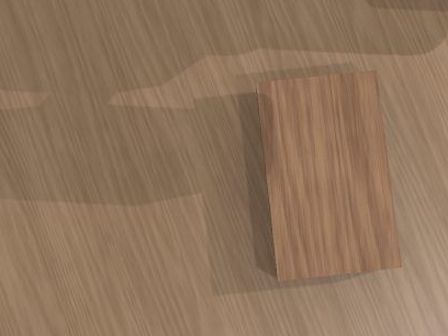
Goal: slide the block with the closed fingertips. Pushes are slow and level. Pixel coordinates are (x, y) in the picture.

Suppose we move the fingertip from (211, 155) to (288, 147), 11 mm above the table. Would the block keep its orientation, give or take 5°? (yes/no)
no

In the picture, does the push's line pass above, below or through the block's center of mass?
Above it

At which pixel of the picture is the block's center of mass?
(325, 176)

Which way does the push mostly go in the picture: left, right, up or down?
right
